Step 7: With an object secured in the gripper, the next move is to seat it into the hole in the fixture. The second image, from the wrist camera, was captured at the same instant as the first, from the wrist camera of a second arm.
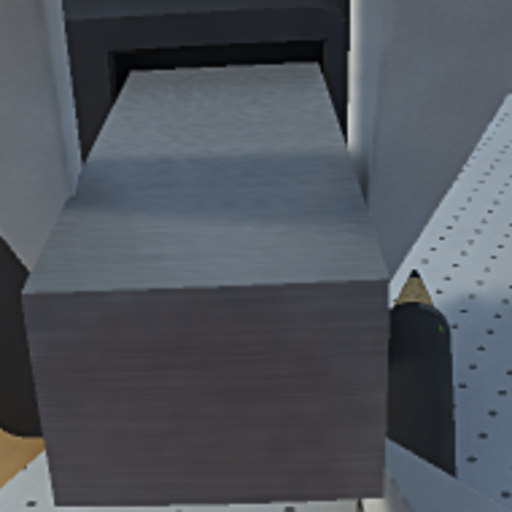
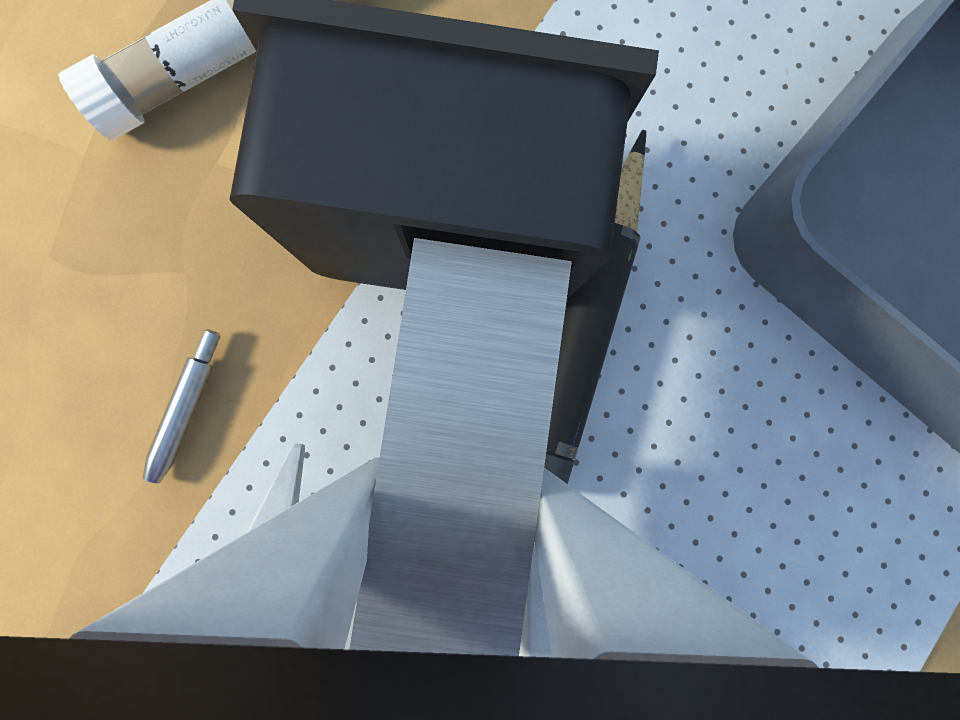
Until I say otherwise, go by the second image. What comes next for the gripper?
It's lined up and straight, so guide it straight in.
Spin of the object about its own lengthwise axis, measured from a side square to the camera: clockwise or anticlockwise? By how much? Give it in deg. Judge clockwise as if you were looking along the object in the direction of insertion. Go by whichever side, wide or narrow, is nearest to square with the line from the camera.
1° clockwise
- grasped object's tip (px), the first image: (228, 132)
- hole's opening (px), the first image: (222, 126)
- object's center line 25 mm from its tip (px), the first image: (225, 173)
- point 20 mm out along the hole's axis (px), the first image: (219, 158)
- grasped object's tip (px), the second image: (490, 262)
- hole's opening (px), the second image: (486, 255)
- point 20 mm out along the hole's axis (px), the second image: (474, 339)
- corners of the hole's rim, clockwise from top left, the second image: (398, 225), (580, 253), (558, 279), (409, 257)
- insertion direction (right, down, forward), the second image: [0.14, -0.99, 0.09]
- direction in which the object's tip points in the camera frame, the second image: [0.14, -0.99, 0.09]
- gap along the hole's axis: 1.3 mm
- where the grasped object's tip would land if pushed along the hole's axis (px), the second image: (491, 256)
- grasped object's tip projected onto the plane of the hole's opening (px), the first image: (228, 130)
